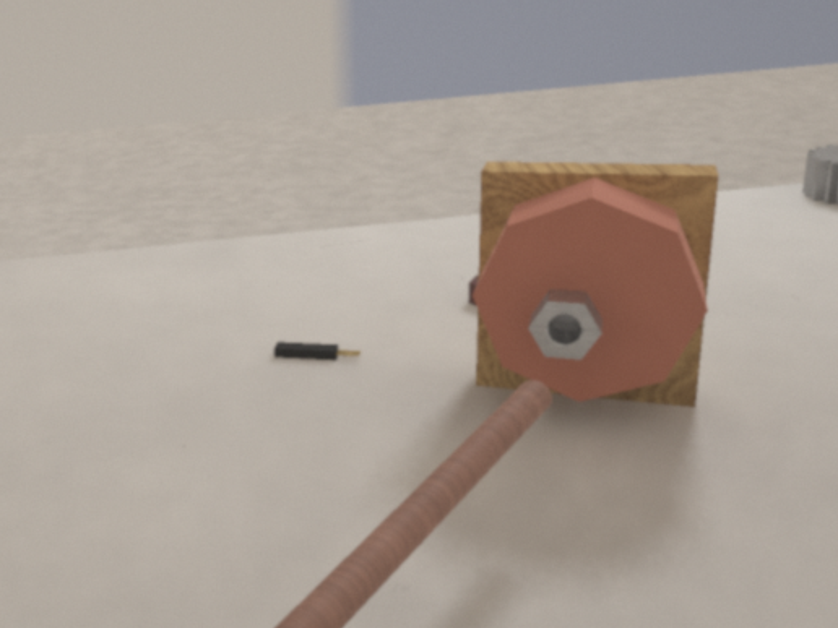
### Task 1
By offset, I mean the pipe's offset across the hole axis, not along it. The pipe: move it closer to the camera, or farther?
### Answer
Closer

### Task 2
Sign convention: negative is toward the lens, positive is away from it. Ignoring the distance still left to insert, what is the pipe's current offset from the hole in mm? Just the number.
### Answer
3.2

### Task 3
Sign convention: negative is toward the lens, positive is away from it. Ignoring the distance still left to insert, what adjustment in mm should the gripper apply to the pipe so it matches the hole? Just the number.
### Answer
-3.2

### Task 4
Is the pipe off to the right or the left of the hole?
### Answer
It's off to the left.

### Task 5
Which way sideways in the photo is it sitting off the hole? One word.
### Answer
left

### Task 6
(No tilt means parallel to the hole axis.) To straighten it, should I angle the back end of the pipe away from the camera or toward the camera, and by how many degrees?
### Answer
Toward the camera, 3.7 degrees

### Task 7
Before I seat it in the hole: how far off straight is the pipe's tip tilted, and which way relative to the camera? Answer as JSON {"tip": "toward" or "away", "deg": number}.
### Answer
{"tip": "toward", "deg": 3.7}

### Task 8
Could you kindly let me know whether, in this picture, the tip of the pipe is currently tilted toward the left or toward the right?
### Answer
The tip is tilted toward the right.

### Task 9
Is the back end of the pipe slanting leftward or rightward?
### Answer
It slants leftward.
